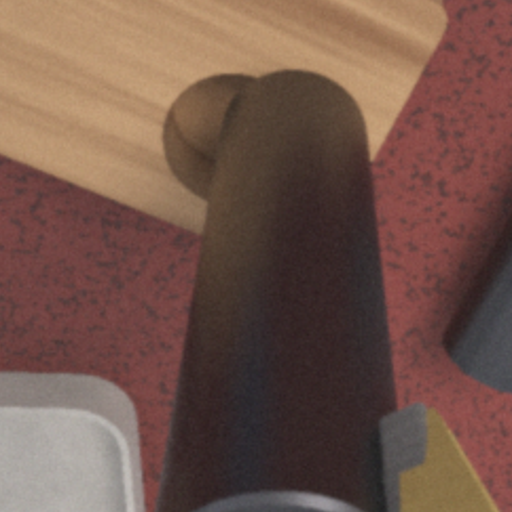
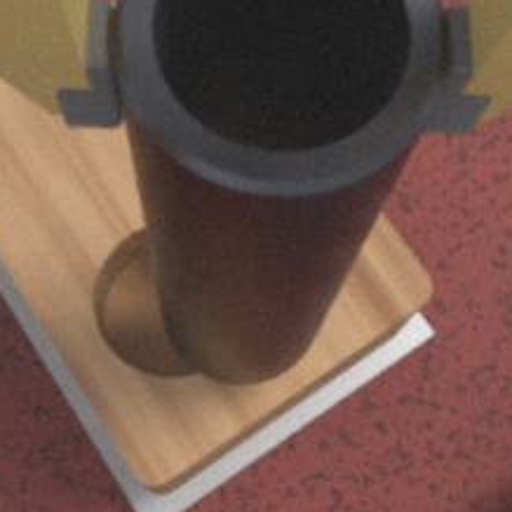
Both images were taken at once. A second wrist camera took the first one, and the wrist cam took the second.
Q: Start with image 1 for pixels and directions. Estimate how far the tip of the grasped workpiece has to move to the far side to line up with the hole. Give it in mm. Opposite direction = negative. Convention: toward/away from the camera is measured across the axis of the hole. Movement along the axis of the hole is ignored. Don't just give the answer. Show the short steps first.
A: Tip at (294, 140), hole at (234, 143)
Gap along the axis ≈ 9.1 mm
Pushed straight in, it lands at (294, 124)
Its miss has a component of 24.4 px to the near side
Scale that way ≈ 4.02 px/mm
Offset = 24.4 / 4.02 = 6.1 mm
Final answer: 6.1
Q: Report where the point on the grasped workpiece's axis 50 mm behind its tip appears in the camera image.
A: (290, 251)
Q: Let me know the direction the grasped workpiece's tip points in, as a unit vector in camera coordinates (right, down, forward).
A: [0.00, -0.59, 0.81]
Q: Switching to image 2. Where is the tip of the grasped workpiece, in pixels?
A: (242, 304)
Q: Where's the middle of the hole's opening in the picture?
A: (173, 297)
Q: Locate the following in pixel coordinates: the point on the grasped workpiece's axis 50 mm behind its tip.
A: (251, 243)
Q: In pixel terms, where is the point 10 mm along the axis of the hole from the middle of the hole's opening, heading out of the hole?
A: (172, 287)
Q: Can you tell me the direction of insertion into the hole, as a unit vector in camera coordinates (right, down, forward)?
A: [-0.07, 0.33, 0.94]
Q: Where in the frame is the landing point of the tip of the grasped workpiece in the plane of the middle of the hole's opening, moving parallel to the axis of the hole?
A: (241, 312)
